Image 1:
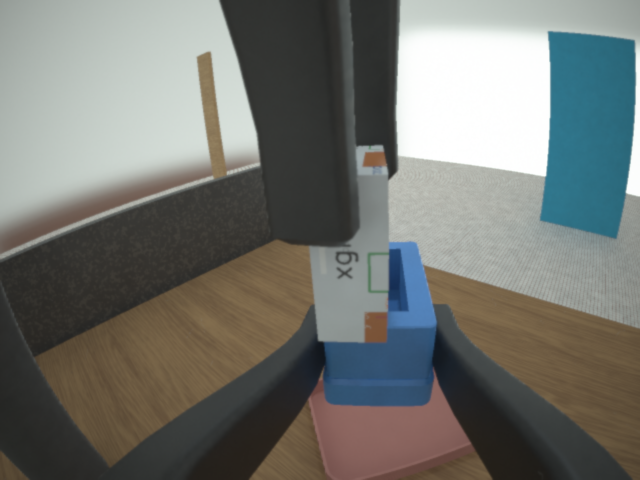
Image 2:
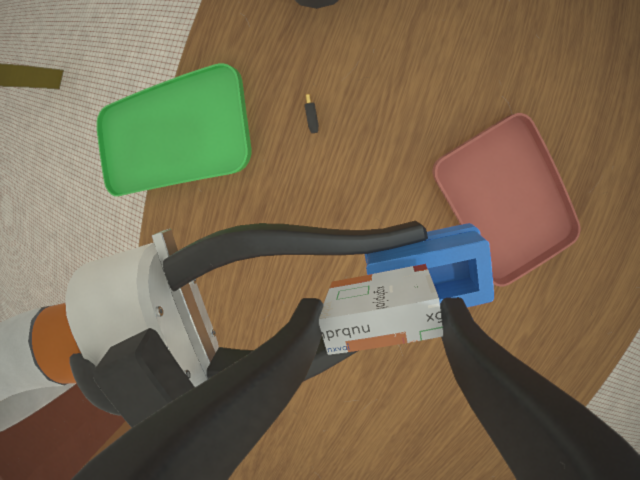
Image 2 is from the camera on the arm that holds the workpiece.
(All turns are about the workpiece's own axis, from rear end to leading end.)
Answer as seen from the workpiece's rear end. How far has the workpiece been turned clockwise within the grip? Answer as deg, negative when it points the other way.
-11
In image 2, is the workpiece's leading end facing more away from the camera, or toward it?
Away
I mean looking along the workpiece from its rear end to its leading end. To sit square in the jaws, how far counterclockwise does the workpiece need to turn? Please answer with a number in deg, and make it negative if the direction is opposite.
-11
